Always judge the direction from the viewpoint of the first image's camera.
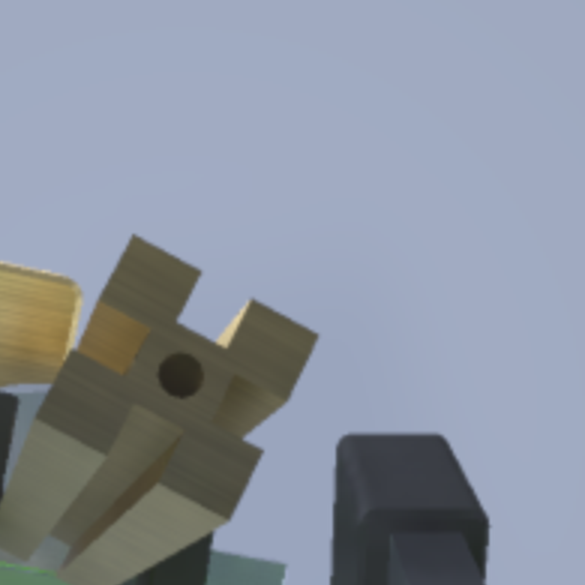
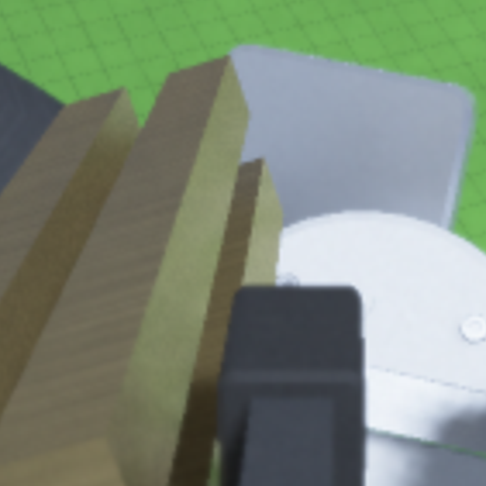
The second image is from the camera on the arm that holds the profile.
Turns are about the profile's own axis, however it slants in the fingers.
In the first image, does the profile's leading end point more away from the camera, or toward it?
toward
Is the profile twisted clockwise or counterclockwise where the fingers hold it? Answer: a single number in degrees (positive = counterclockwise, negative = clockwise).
-17
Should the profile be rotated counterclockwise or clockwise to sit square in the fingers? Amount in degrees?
17 degrees counterclockwise
